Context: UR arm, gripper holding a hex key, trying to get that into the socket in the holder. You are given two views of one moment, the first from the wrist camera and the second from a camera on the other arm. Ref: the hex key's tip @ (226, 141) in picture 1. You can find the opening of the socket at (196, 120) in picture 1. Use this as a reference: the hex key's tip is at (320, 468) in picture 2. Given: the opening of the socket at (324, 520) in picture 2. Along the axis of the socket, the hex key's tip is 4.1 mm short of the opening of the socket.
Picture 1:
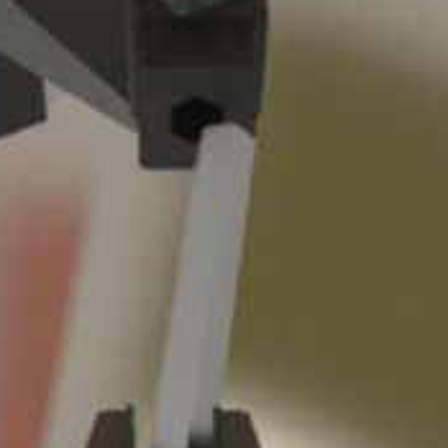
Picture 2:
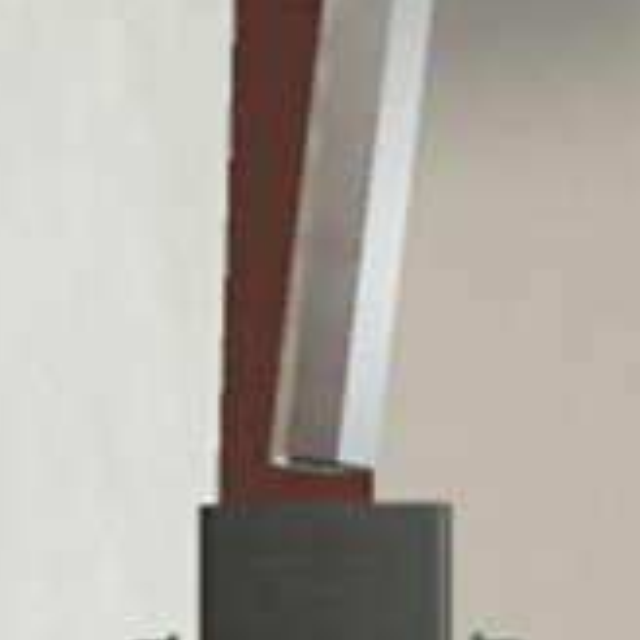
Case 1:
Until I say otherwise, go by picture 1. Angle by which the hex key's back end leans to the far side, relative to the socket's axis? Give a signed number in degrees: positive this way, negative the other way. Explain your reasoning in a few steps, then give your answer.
If it were straight, the hex key would be seen about 40° from end-on
It's seen about 47° from end-on
Its back end leans 47 - 40 = 7° to the far side, so its tip points to the near side
Answer: 7
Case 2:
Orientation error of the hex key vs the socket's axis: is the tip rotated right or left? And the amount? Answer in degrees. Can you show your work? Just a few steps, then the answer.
Tip at (226, 141)
30 mm back along its center line: (194, 353)
If it were straight, that would be at (234, 334)
The difference has a component of 39.7 px left
At about 9.58 px/mm, that's 39.7 / 9.58 = 4.1 mm
Its back end leans asin(4.1 / 30) = 8° that way, so its tip points right
Answer: right, 8°
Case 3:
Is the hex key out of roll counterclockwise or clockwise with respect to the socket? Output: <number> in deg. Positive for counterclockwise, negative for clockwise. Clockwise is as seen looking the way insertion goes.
-12
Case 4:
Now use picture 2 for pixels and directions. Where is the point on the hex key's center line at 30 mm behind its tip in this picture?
(375, 15)
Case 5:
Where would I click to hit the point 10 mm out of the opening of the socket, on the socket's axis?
(324, 369)
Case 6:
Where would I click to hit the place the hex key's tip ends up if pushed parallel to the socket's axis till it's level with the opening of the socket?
(321, 529)
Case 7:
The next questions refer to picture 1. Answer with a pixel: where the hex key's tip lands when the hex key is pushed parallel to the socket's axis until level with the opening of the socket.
(226, 119)
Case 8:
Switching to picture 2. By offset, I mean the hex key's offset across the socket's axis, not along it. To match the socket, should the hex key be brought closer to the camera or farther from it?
Closer
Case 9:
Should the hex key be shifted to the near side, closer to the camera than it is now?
Yes
